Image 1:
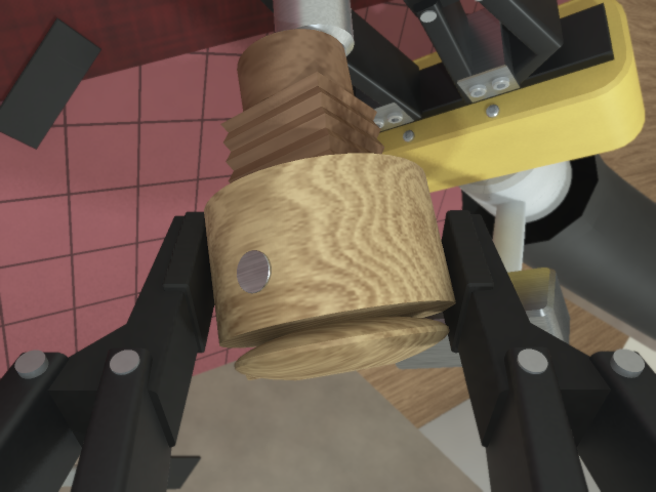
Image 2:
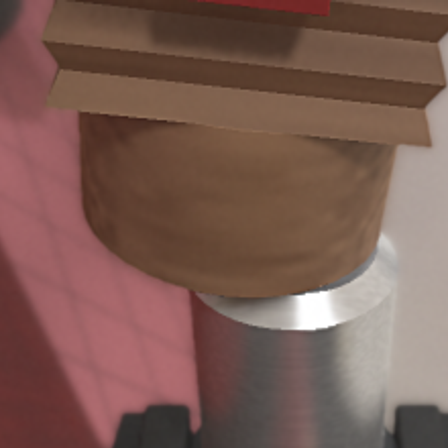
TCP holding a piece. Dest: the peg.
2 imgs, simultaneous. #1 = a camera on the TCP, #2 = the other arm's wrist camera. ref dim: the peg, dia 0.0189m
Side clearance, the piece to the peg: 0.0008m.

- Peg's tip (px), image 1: (315, 54)
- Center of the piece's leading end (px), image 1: (291, 63)
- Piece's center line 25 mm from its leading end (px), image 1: (308, 158)
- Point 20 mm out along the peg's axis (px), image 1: (322, 132)
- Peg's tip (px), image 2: (292, 242)
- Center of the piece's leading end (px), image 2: (233, 207)
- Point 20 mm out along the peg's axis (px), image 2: (292, 12)
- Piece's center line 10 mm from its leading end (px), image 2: (242, 100)
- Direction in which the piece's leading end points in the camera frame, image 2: [-0.11, 0.67, 0.73]
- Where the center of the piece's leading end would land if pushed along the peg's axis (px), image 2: (234, 223)
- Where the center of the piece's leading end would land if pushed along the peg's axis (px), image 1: (291, 57)

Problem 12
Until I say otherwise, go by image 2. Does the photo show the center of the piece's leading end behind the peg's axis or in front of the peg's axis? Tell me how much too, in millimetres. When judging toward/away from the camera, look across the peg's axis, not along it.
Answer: 3.2 mm behind

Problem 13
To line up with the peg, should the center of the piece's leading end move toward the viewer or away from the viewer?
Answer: Toward

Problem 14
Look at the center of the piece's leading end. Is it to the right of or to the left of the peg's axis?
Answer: Left

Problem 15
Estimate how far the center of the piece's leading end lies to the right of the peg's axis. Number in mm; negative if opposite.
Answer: -5.1

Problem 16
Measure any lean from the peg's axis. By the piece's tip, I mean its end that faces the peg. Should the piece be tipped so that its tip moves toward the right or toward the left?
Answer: Its tip should move toward the right.

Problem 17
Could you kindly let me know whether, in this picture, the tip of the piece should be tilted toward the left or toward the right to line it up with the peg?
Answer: The tip should be tilted toward the right.

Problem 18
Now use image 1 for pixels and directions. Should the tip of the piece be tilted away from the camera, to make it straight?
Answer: No

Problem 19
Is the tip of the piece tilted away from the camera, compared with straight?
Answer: Yes
